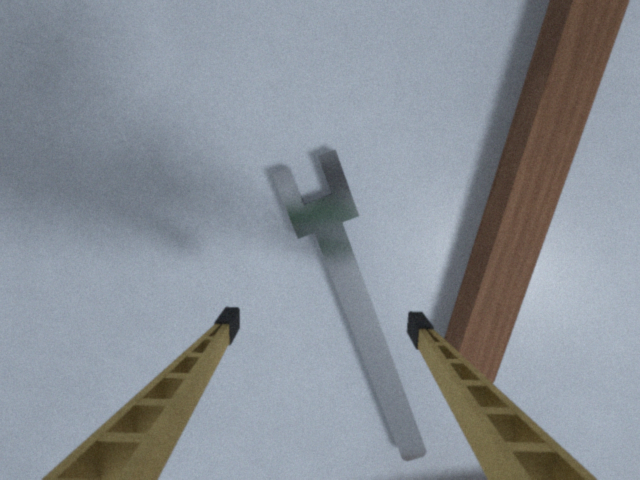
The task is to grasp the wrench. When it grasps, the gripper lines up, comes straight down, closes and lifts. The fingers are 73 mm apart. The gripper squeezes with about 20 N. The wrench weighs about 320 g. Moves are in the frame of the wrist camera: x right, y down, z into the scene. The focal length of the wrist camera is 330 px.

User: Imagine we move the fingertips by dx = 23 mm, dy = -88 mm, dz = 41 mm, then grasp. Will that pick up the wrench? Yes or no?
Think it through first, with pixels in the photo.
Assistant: Open fingertips: [299, 143] and [429, 147]
Their height above the table: 4 mm
Way in: clear.
The fingers overlap it by 6 mm from their tips.
They only catch its edge, so the first finger pushes it aside.
Answer: No
